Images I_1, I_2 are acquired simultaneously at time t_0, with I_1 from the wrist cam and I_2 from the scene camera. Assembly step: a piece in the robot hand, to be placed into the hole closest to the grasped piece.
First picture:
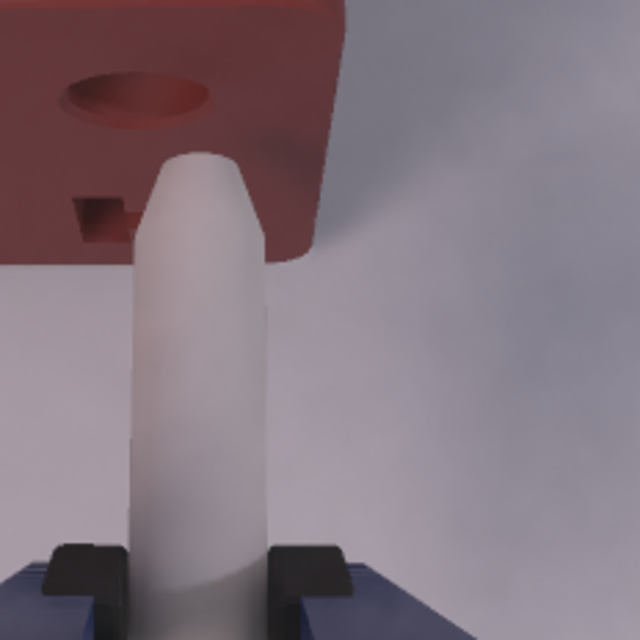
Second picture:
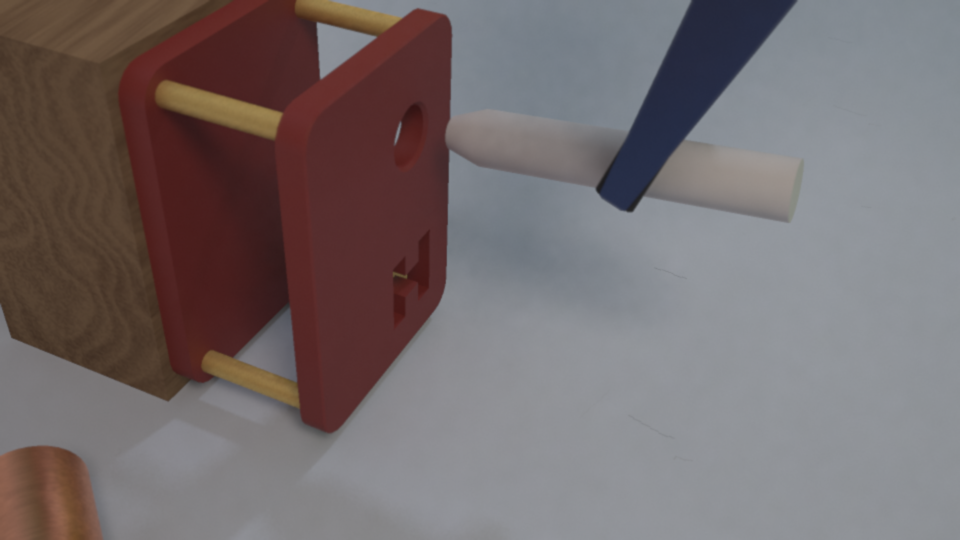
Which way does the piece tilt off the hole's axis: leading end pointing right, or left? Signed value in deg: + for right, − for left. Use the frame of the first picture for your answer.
0

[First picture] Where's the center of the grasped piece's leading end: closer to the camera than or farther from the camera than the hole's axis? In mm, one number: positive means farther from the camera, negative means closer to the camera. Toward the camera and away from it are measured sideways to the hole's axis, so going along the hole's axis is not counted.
-0.1

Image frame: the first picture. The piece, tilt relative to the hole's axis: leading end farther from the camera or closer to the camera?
farther

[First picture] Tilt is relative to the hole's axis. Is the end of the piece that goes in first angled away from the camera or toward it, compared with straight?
away

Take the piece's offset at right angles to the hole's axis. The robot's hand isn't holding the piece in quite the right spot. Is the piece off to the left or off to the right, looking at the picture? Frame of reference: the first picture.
It's off to the right.

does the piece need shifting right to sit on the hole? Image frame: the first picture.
no

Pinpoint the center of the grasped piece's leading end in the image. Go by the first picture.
(200, 169)

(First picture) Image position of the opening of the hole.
(137, 102)

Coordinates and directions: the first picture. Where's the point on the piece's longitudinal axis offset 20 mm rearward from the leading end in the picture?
(198, 376)

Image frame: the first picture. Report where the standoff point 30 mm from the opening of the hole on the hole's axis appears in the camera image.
(134, 419)

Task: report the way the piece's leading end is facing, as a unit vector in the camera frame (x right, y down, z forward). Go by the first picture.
[0.02, -0.94, 0.35]

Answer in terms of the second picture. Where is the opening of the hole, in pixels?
(411, 137)

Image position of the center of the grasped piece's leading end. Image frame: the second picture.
(453, 132)

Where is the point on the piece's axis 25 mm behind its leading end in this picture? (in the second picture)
(566, 151)

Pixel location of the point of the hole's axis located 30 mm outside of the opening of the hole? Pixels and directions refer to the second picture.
(547, 174)

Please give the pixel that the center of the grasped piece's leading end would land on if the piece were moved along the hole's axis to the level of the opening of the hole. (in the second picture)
(424, 125)

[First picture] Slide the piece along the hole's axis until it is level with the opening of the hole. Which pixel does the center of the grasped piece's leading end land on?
(200, 102)

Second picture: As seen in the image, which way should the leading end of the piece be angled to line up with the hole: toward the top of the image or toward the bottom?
top

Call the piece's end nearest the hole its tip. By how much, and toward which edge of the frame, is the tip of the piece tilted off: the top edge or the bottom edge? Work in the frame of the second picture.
5° toward the bottom edge

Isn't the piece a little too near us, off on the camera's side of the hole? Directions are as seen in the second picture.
No

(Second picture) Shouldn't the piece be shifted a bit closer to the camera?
Yes
